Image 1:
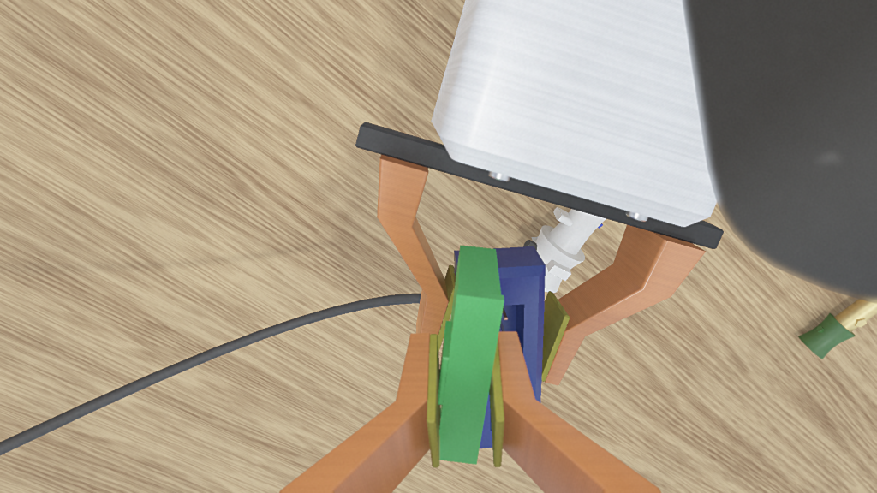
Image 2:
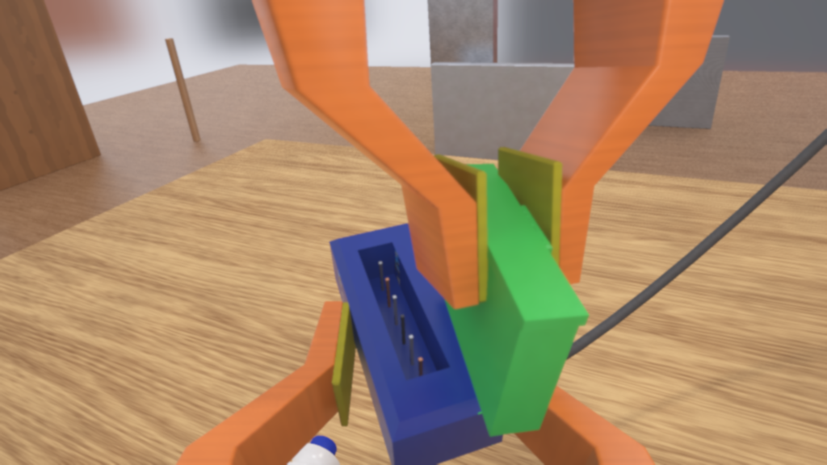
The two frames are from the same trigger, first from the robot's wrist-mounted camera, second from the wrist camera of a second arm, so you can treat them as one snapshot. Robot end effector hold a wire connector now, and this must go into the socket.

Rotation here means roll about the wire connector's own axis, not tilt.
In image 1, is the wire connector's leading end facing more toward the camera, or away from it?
Away
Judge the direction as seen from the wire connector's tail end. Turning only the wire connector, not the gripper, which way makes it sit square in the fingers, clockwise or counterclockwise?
Counterclockwise
